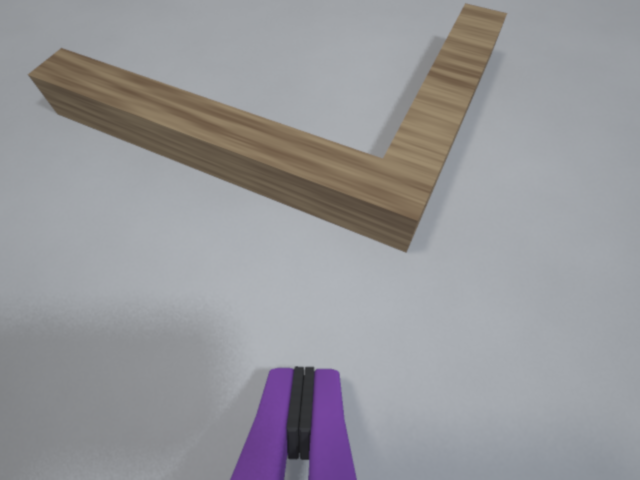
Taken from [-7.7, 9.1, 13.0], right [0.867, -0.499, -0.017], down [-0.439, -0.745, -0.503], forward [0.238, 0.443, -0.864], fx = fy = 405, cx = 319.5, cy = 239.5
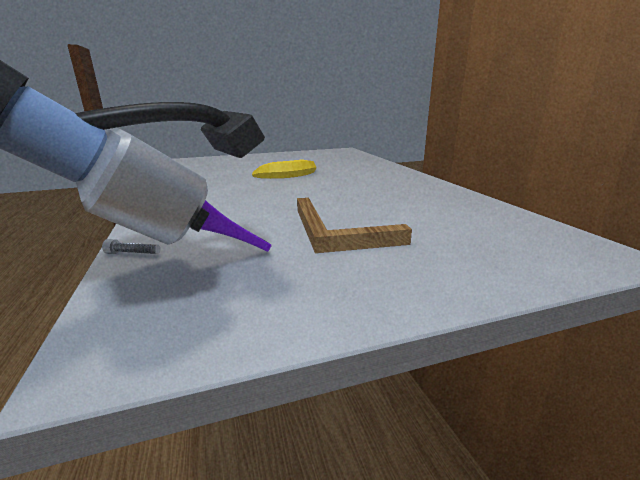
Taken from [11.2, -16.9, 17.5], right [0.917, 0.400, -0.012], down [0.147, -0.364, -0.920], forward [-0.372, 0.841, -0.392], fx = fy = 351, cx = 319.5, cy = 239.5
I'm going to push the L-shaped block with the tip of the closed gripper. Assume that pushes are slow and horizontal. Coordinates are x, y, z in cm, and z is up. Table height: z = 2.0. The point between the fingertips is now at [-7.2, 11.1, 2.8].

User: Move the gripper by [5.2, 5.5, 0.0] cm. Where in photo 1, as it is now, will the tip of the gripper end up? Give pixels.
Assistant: [362, 149]

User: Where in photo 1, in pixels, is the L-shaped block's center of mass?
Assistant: [308, 123]

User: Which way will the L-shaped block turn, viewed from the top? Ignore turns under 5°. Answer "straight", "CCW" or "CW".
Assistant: CCW

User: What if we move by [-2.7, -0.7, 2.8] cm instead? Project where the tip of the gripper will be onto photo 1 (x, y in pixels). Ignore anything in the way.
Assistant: [169, 470]

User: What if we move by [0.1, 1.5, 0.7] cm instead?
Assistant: [278, 315]

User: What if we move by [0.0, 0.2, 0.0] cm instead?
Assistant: [301, 373]
